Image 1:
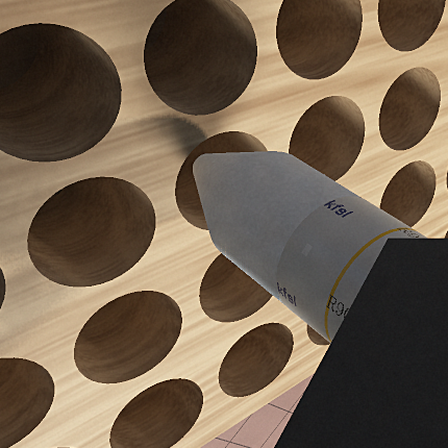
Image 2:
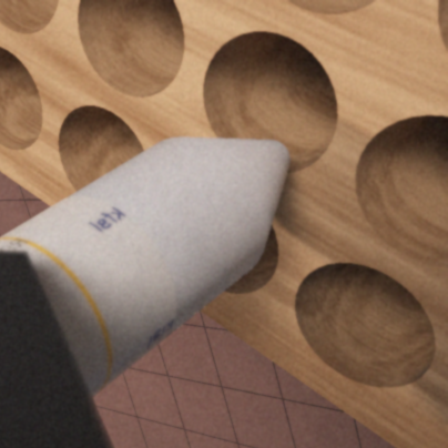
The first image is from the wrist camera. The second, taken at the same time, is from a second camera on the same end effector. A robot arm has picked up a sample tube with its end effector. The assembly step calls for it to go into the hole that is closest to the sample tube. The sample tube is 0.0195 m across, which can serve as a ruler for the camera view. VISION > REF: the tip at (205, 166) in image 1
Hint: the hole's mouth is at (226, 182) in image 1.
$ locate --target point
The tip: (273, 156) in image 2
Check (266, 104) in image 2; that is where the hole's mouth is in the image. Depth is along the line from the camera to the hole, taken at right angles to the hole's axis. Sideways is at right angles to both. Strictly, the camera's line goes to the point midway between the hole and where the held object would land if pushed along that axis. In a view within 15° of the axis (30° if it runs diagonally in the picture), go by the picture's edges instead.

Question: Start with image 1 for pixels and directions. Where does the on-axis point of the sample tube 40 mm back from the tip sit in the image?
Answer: (354, 272)
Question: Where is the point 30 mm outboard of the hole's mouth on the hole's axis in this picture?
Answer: (328, 255)
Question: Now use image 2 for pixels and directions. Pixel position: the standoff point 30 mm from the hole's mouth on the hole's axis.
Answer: (122, 195)
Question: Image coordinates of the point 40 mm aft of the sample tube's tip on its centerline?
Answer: (76, 294)
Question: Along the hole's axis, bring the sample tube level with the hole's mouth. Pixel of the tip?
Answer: (279, 152)
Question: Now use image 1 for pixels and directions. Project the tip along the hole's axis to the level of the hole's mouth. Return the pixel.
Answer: (201, 163)
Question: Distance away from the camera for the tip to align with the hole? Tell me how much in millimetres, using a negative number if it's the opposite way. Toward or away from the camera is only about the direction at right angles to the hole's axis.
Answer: 6.9
